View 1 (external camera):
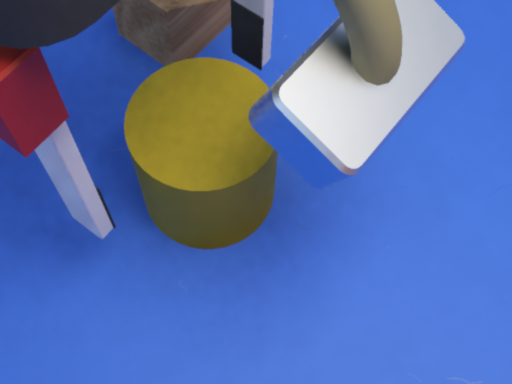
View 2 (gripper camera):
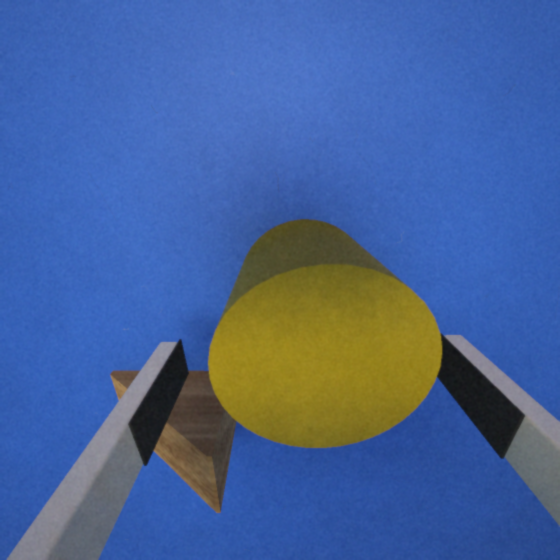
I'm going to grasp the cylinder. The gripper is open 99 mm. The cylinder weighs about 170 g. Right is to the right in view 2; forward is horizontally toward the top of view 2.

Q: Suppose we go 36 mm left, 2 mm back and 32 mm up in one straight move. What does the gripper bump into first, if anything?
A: The cylinder
